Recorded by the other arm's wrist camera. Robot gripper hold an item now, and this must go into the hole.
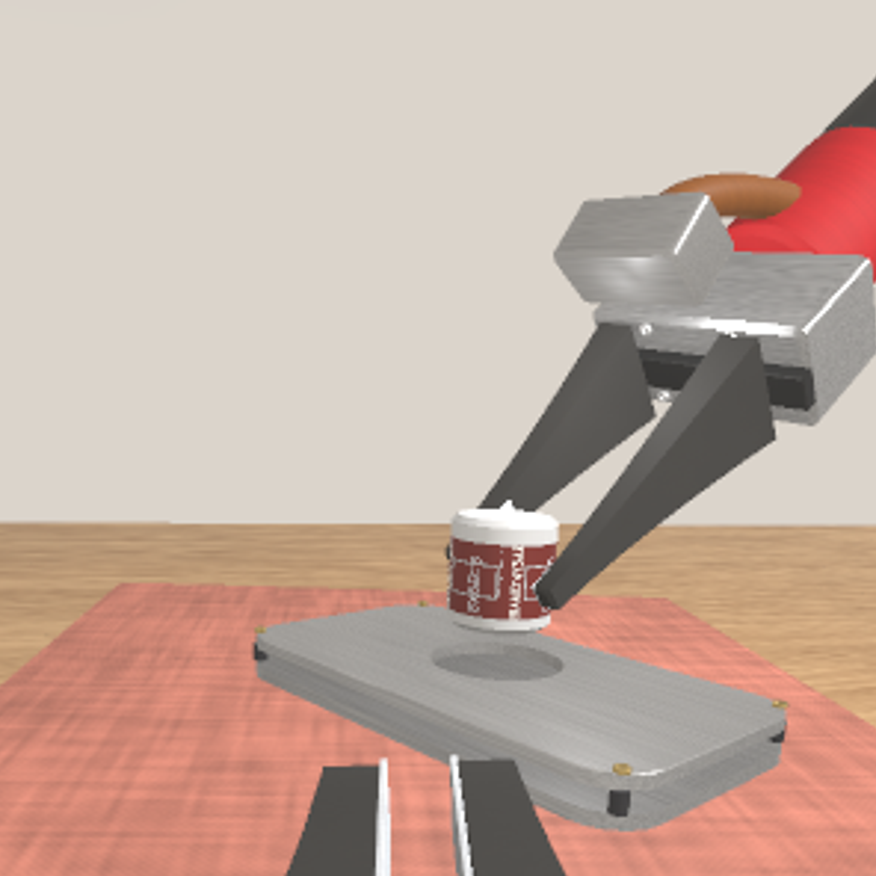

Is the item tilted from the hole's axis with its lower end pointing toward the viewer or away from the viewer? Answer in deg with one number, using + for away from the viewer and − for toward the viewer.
0
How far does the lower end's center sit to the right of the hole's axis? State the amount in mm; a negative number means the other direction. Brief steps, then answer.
Lower end at (497,623), hole at (496,659)
Gap along the axis ≈ 11.2 mm
Pushed straight in, it lands at (495,655)
Its miss has a component of 1.2 px to the left
Scale that way ≈ 3.07 px/mm
Offset = 1.2 / 3.07 = 0.4 mm
Answer: -0.4
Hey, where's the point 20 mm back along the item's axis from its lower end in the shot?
(501,563)
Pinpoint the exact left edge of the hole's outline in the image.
(429,654)
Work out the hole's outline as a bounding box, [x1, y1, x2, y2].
[429, 642, 564, 680]
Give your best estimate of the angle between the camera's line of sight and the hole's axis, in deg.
74°
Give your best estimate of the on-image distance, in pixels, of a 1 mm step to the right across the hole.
3.1
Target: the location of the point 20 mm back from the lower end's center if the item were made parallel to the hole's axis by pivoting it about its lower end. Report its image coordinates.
(501,563)
